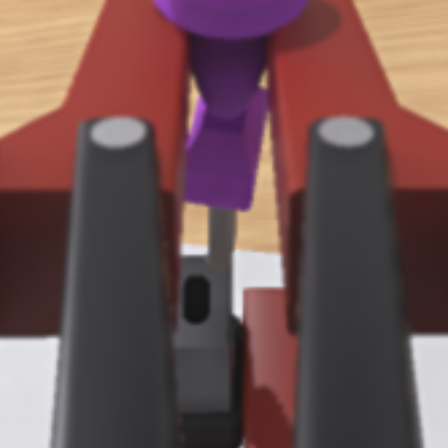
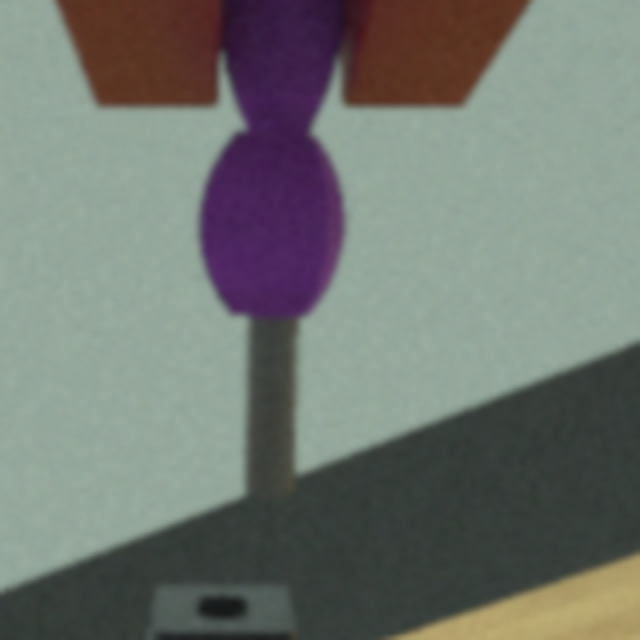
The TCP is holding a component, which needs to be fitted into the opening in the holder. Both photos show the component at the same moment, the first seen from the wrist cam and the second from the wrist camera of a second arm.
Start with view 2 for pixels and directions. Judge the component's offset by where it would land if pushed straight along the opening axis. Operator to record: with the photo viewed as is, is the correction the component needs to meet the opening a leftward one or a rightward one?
Leftward

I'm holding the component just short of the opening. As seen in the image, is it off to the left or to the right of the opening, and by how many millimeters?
To the right, 4 mm

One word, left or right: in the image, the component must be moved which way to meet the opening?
left

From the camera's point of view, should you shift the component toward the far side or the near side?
The near side
